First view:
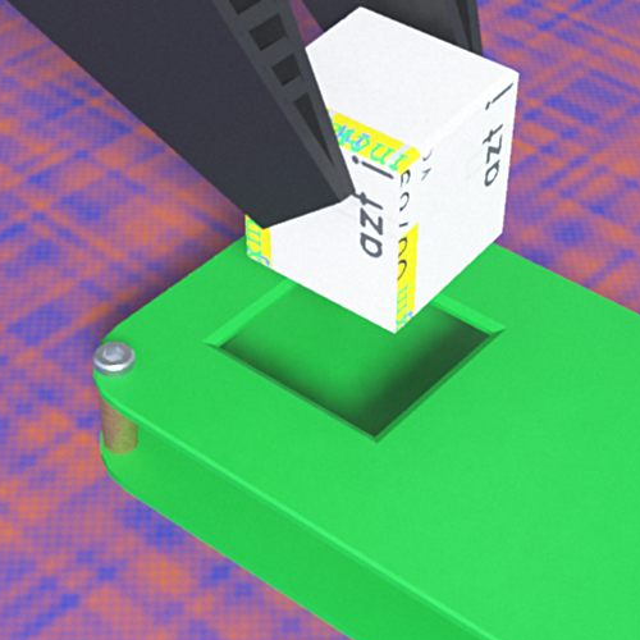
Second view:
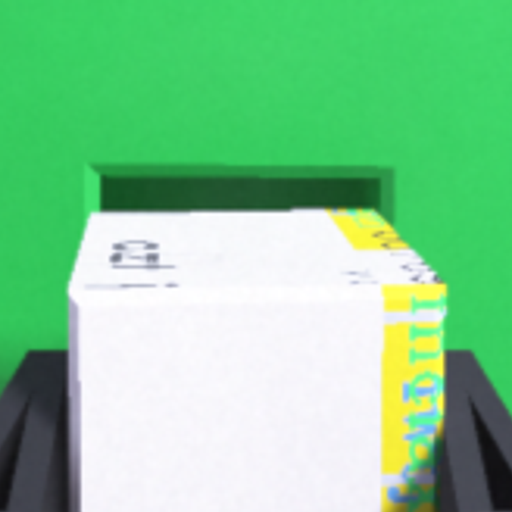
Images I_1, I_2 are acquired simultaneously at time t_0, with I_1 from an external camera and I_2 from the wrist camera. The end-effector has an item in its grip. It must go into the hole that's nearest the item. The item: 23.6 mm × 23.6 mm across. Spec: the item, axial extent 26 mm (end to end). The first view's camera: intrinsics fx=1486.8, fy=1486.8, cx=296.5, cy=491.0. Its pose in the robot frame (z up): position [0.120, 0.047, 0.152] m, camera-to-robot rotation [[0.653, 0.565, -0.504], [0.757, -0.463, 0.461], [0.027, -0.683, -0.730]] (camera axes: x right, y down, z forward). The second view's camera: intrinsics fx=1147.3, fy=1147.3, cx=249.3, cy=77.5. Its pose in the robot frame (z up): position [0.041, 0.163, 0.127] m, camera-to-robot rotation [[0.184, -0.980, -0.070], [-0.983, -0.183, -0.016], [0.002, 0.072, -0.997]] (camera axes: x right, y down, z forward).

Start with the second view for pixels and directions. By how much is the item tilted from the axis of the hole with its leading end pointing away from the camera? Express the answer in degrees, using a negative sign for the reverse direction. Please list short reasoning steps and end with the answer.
If it were straight, the item would be seen about 17° from end-on
It's seen about 18° from end-on
Its back end leans 18 - 17 = 1° away from the camera, so its leading end points toward the camera
Answer: -1

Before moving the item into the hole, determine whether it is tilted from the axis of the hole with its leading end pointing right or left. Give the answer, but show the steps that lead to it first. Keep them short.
Leading end at (233, 347)
20 mm back along its center line: (252, 439)
If it were straight, that would be at (229, 439)
The difference has a component of 22.8 px right
At about 14.83 px/mm, that's 22.8 / 14.83 = 1.5 mm
Its back end leans asin(1.5 / 20) = 4° that way, so its leading end points left
Answer: Left

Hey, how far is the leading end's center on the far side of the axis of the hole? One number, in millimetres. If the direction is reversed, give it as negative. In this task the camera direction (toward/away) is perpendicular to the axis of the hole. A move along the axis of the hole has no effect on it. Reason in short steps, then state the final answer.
The second view: leading end at (233, 347), hole at (238, 317)
The first view: leading end at (375, 248), hole at (356, 334)
Let g be the gap along the axis, d the offset away from the second view's camera, and s the offset to the right in the second view
s ≈ -0.4 mm
In the second view it looks 2.6 mm out along the axis: 0.27 g + 0.96 d + 0.01 s = 2.6
In the first view it looks 11.3 mm out along the axis: 0.76 g + 0.39 d - 0.53 s = 11.3
Solving: g = 15.4 mm, d = -1.6 mm
Answer: -1.6
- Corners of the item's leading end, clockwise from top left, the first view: (256, 259), (358, 173), (493, 237), (393, 331)
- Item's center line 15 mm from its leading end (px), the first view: (377, 155)
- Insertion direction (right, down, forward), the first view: [-0.03, 0.68, 0.73]
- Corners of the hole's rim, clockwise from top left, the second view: (98, 176), (381, 179), (376, 455), (98, 452)
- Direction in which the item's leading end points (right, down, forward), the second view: [-0.08, -0.08, 0.99]
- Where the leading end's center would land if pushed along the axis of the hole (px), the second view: (235, 299)
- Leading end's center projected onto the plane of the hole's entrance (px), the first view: (367, 338)

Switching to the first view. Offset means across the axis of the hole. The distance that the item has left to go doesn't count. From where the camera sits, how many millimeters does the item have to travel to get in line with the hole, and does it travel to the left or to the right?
1.7 mm, to the left

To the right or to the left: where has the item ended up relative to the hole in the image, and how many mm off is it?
To the right, 1.7 mm

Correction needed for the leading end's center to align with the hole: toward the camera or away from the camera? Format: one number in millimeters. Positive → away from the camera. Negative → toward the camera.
0.7

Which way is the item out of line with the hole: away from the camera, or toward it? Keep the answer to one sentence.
It is out of line toward the camera.
